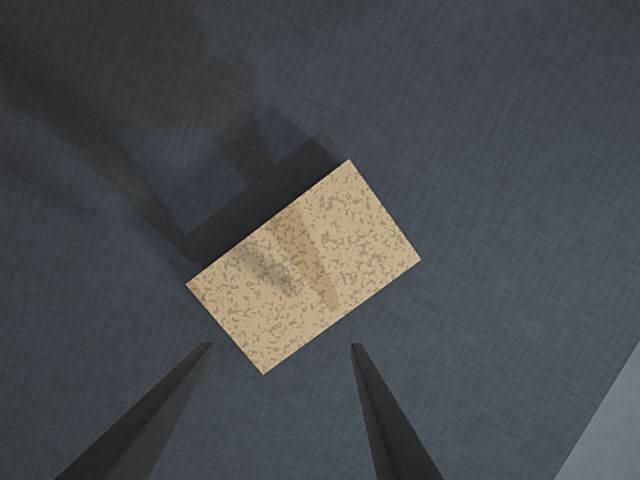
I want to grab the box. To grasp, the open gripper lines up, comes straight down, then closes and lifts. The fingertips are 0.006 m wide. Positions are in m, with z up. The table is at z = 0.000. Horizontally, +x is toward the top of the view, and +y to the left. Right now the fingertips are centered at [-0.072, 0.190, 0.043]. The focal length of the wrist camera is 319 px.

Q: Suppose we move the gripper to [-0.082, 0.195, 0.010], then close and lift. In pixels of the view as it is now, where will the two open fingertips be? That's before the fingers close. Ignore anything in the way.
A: [222, 335] and [330, 336]

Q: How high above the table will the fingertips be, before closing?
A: 0.010 m

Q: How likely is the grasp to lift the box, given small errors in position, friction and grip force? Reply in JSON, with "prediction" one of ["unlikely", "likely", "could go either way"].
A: {"prediction": "unlikely"}

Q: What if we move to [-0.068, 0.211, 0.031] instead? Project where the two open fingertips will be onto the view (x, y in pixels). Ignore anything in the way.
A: [170, 325] and [296, 326]

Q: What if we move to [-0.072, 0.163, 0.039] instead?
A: [281, 341] and [412, 342]

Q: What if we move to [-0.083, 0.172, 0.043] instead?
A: [258, 374] and [392, 374]

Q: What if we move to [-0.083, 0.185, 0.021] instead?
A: [238, 347] and [353, 348]

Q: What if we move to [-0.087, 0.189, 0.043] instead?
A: [216, 384] and [351, 384]

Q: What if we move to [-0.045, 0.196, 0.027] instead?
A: [206, 270] and [331, 271]

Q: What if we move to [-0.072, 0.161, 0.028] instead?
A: [289, 330] and [410, 331]
